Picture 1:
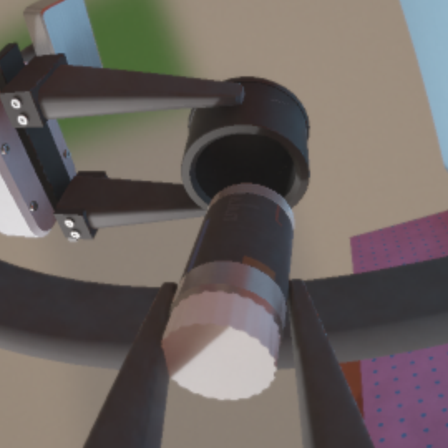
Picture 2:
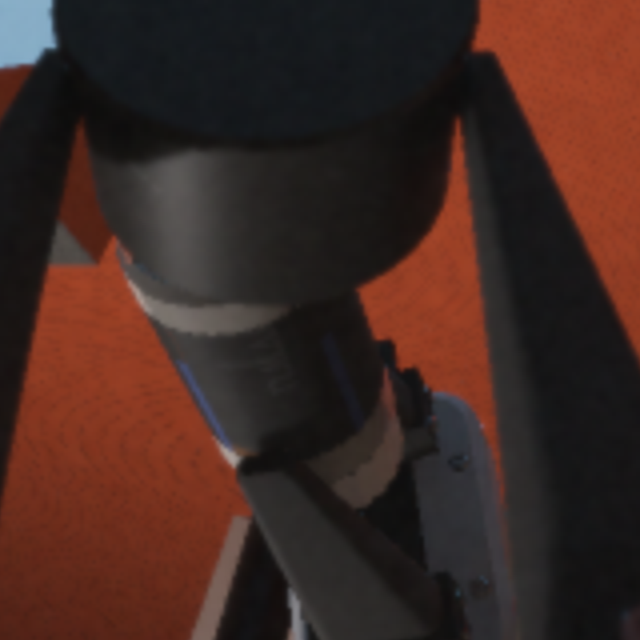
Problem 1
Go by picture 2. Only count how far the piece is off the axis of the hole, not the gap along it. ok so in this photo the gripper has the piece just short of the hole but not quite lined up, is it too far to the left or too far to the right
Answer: too far to the left
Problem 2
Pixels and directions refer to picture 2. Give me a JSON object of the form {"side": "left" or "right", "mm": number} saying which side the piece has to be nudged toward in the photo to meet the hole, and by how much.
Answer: {"side": "right", "mm": 8.5}
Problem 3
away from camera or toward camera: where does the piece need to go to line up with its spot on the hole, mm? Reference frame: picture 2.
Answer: toward camera, 2.7 mm
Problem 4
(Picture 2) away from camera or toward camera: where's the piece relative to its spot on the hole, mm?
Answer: away from camera, 2.7 mm
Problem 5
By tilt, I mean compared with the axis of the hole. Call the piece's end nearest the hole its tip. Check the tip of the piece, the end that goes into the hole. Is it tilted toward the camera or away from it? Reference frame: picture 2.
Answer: Away from it
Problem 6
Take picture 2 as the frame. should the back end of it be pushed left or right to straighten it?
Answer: left
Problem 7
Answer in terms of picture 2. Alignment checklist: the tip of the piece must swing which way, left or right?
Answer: right
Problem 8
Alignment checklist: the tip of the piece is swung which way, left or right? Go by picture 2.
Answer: left
